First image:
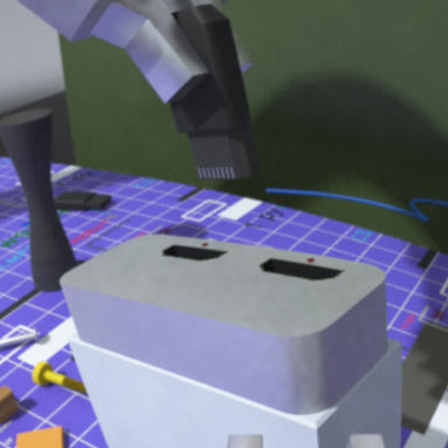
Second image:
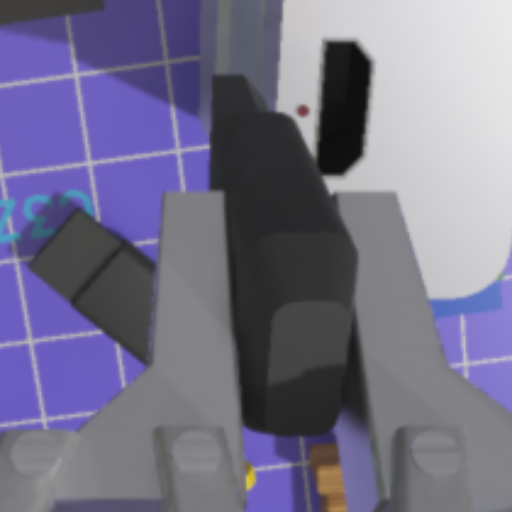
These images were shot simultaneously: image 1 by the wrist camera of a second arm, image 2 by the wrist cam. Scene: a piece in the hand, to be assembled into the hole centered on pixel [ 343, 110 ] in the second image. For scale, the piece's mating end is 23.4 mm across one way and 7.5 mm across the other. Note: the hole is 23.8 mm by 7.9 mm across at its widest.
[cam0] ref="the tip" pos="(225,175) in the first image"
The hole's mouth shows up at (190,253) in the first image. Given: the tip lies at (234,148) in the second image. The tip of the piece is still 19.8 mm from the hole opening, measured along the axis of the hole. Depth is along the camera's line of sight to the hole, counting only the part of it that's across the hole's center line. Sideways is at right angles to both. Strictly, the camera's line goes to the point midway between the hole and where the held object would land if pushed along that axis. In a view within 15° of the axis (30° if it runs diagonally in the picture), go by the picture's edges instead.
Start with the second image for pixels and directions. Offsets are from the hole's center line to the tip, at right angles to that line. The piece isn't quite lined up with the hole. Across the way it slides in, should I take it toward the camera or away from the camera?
away

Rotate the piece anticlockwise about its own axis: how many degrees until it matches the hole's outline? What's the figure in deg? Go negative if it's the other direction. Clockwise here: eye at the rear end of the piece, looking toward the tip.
0

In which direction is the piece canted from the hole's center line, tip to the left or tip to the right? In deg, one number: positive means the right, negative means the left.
-1

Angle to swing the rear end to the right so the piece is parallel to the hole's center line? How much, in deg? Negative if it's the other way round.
-1

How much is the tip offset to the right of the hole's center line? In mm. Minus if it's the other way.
-17.8

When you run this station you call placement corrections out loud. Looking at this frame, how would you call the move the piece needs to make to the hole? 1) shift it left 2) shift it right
2
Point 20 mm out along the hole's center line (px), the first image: (177,193)
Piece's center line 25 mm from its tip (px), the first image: (207,102)
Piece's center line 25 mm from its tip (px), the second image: (260,227)
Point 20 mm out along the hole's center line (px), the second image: (369,158)
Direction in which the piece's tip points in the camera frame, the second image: [-0.03, -0.44, 0.90]
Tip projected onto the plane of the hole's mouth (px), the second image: (223,101)
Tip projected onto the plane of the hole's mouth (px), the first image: (235,231)

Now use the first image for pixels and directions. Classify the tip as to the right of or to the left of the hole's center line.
Right
